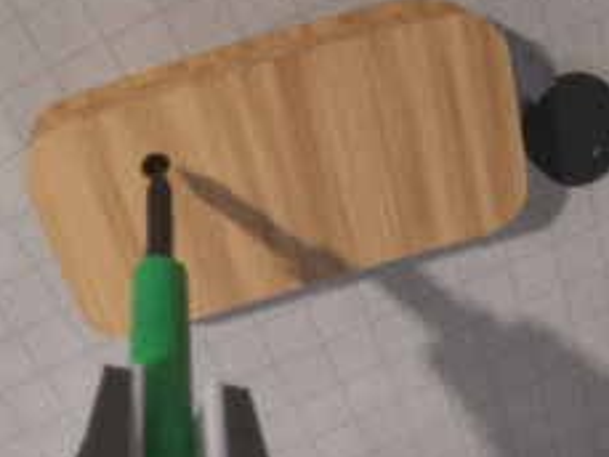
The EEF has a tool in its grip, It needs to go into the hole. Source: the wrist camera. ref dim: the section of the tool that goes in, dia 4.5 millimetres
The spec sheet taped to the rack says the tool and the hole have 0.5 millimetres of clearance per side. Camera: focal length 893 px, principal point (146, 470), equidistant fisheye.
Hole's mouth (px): (156, 166)
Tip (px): (159, 168)
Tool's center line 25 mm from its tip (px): (160, 258)
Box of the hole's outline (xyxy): [141, 152, 171, 181]
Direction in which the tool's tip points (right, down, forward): [0.01, -0.80, 0.60]
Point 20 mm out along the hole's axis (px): (165, 207)
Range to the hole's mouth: 16.2 cm
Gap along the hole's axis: 4 mm
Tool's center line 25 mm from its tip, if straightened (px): (172, 222)
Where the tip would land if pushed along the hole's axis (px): (157, 161)
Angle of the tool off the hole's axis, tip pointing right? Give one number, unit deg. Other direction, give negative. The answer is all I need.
6.9
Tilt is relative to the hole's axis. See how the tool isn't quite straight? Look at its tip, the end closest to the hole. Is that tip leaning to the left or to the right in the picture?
Right
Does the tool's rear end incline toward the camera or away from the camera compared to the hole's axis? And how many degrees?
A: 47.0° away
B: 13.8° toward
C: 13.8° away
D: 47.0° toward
C
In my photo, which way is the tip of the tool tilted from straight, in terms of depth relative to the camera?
Toward the camera
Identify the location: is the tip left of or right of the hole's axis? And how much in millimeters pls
0 mm
